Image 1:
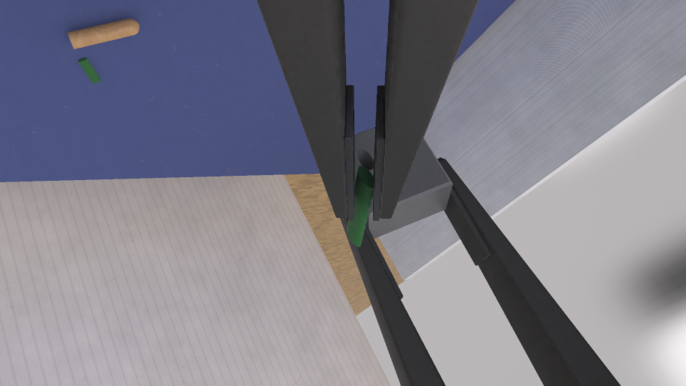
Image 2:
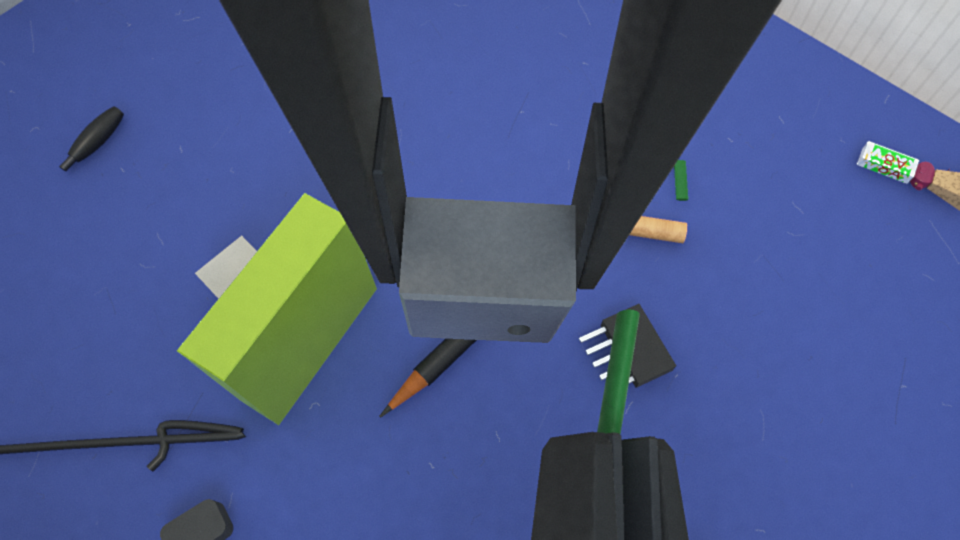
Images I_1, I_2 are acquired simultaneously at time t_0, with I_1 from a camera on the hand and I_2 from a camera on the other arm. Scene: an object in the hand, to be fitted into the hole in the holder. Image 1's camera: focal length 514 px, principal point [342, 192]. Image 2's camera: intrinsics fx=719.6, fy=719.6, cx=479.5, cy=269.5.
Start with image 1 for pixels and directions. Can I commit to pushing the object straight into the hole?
Not yet. Swing the object's rear end 8° to the left and 7° toward the viewer, pivoting on its tip. Shift the object 0.4 cm to the right and 2.9 cm away from the viewer. Then push it straight in.
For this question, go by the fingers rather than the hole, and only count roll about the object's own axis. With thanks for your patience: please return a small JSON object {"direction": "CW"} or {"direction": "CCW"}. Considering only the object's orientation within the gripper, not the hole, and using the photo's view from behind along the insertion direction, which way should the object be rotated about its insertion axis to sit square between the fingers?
{"direction": "CW"}
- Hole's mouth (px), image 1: [365, 159]
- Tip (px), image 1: [353, 236]
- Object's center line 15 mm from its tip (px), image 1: [360, 207]
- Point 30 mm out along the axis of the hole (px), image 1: [365, 99]
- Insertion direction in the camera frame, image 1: [0.04, 0.50, 0.86]
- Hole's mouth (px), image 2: [518, 330]
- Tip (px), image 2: [628, 314]
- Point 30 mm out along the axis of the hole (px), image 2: [515, 492]
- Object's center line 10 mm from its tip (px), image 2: [617, 376]
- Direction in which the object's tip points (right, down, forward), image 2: [0.21, -0.95, 0.25]
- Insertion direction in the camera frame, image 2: [0.04, -0.95, 0.30]
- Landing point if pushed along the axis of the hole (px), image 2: [627, 299]
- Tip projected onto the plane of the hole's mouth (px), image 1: [354, 240]
